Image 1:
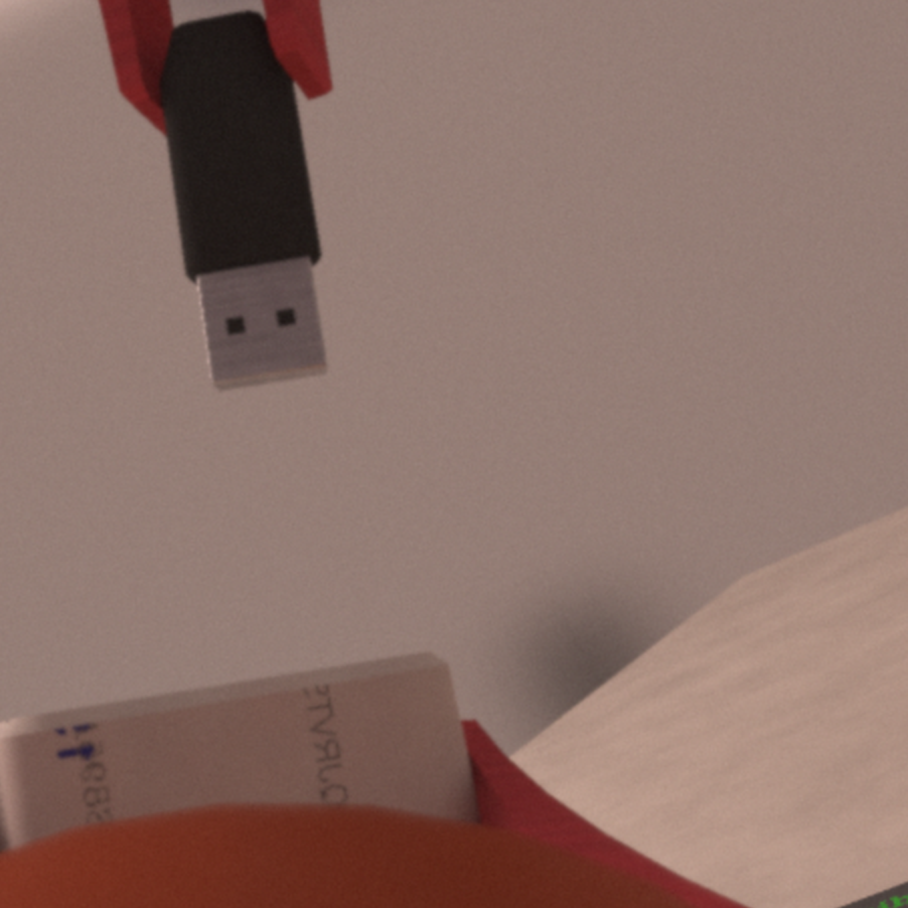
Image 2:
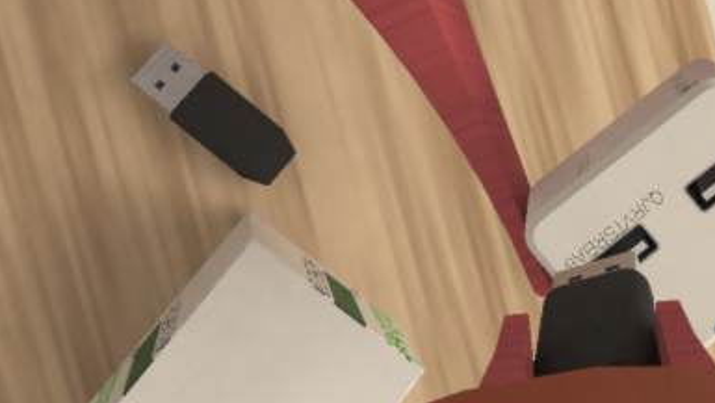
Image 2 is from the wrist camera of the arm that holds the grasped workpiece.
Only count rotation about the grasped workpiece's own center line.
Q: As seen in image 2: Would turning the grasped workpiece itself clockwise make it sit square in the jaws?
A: Yes

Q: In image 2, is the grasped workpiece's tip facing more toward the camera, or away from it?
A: Away

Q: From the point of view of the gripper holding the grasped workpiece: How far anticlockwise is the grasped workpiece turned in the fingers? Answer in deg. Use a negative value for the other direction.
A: 12
